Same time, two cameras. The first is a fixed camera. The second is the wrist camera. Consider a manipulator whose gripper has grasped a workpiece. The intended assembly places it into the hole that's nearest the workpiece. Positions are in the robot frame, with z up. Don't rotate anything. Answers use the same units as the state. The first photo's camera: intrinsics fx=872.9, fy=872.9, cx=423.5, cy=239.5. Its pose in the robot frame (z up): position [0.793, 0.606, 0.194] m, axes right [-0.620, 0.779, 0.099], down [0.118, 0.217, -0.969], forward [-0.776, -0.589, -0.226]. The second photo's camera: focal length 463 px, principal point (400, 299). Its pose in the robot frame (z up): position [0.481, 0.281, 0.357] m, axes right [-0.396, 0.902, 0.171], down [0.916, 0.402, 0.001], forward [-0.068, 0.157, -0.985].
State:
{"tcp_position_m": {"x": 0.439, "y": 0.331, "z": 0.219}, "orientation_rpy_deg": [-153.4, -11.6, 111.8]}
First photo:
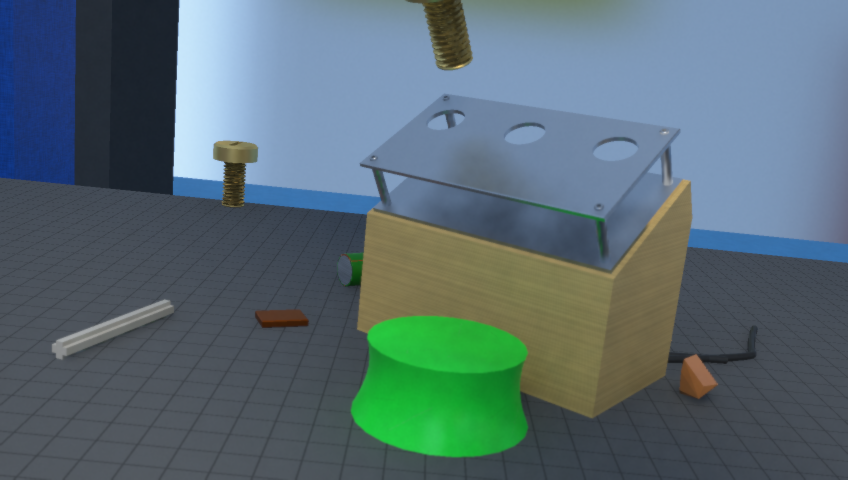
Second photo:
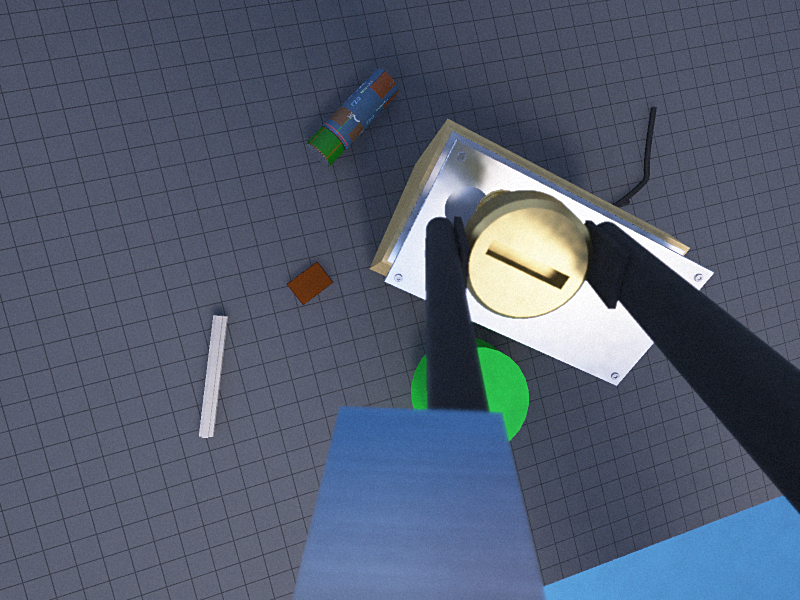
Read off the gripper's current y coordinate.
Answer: 0.331 m

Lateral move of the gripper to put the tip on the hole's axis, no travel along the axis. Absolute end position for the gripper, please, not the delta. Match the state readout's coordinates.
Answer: {"x": 0.448, "y": 0.325, "z": 0.214}

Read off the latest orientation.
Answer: [-153.4, -11.6, 111.8]
